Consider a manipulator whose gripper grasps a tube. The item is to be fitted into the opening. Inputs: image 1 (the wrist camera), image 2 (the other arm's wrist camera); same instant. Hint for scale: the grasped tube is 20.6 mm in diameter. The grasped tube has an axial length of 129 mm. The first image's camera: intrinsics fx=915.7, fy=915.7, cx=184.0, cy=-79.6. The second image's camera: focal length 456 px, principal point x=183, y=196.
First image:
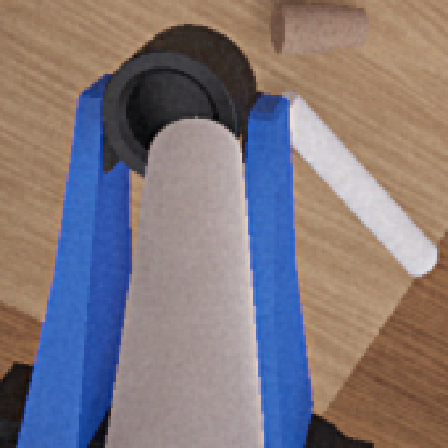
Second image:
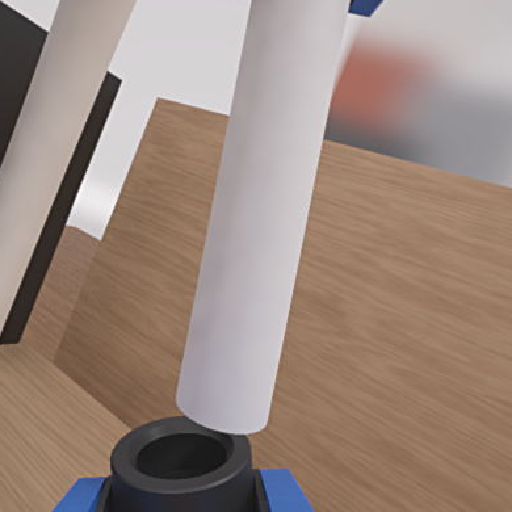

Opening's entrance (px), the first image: x=166, y=119
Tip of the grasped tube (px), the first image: x=195, y=162
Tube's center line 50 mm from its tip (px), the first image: x=190, y=304
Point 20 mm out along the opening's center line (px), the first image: x=138, y=153
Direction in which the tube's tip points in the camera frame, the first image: [0.03, -0.20, 0.98]
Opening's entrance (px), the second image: x=180, y=447
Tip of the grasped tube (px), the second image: x=221, y=407
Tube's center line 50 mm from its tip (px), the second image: x=263, y=185
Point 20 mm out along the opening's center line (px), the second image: x=174, y=360
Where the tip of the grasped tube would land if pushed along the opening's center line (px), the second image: x=224, y=455
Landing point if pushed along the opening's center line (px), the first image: x=208, y=143

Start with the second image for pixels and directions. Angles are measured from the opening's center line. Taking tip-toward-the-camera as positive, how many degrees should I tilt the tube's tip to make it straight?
2.8 degrees

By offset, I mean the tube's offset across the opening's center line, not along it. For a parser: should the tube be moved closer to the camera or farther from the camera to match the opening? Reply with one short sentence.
It should be moved farther from the camera.

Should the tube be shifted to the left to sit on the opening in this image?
Yes

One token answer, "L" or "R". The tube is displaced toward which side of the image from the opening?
R
